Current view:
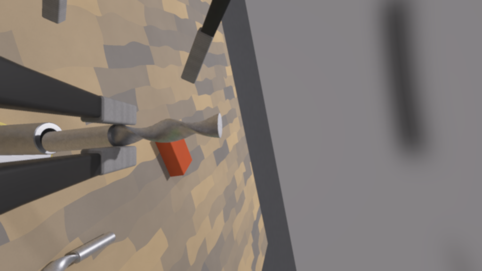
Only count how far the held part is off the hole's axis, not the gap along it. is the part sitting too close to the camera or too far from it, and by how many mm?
too close to the camera, 2.5 mm
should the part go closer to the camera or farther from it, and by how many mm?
farther from the camera, 2.5 mm
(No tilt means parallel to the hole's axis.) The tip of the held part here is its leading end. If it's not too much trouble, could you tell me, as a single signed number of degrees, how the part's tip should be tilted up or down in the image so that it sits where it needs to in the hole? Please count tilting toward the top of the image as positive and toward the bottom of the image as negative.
+3°
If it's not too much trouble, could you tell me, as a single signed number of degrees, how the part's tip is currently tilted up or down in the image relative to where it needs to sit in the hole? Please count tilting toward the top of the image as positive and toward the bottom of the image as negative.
-3°
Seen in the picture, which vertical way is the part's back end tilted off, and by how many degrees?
Up, 3°
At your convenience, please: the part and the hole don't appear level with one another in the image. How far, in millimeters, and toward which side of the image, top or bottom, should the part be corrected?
Toward the top, 1.7 mm
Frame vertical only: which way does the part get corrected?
Toward the top
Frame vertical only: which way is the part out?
Toward the bottom
